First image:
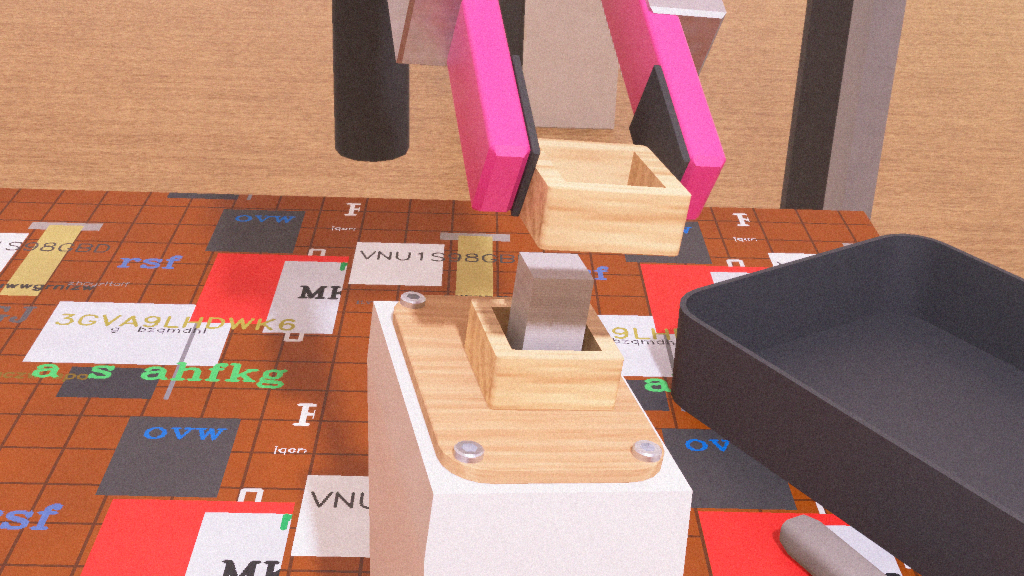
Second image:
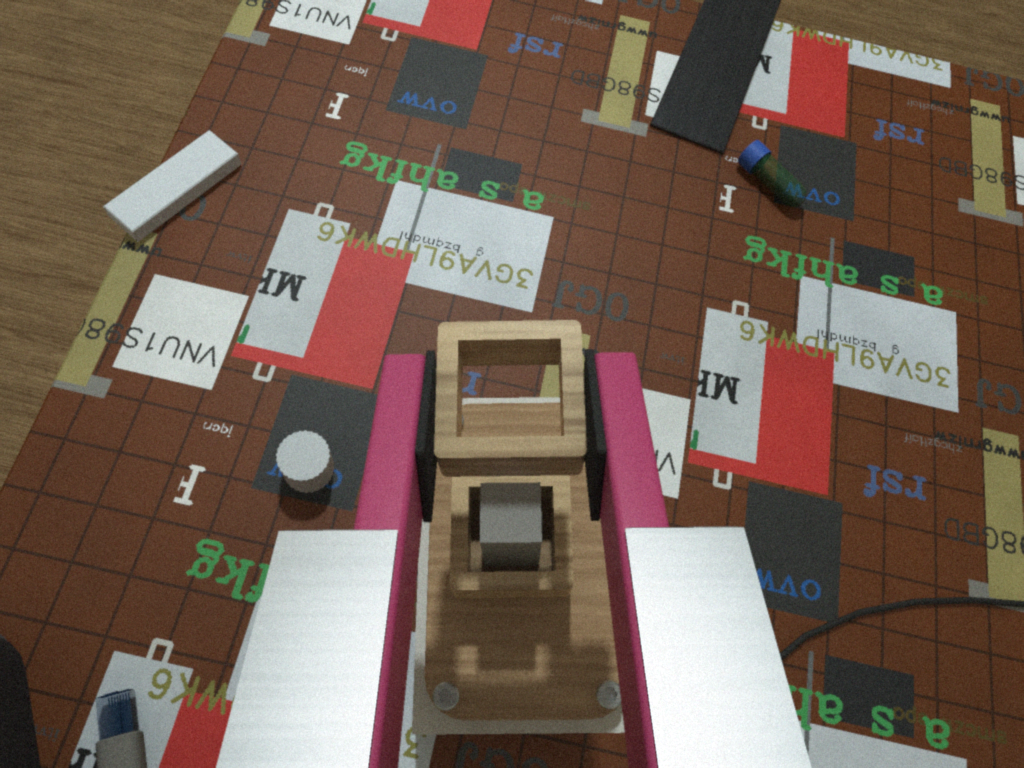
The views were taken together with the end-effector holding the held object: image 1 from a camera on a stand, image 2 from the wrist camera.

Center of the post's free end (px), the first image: (556, 265)
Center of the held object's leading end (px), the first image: (589, 224)
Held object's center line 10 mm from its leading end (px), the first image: (598, 179)
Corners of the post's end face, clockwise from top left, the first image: (519, 251), (577, 254), (594, 279), (534, 278)
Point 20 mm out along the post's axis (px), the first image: (570, 183)
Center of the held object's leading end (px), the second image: (511, 410)
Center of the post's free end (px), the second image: (510, 512)
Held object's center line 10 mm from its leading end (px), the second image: (510, 392)
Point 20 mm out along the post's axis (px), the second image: (510, 487)
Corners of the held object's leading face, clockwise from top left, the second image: (444, 349), (577, 347), (582, 475), (440, 477)
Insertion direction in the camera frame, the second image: [0.01, 0.39, 0.92]
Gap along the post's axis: 17.8 mm
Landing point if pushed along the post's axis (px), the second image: (511, 437)
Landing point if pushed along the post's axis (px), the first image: (576, 301)
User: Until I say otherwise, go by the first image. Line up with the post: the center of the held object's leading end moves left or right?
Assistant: Left
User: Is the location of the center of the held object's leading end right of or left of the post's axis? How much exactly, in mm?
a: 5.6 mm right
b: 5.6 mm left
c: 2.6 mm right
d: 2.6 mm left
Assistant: a
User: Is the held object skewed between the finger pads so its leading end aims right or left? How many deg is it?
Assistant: 0.9° left
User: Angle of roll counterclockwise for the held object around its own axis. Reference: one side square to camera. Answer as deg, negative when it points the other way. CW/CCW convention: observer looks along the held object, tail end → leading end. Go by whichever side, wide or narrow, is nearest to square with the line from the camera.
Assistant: 20.2
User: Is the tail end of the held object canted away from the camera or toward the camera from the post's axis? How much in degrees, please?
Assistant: 0.3° away
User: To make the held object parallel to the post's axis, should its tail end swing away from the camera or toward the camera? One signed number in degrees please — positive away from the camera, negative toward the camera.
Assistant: -0.3
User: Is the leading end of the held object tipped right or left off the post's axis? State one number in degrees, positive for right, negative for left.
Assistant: -0.5
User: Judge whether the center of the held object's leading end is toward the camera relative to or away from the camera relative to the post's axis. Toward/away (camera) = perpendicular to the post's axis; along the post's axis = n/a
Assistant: Toward
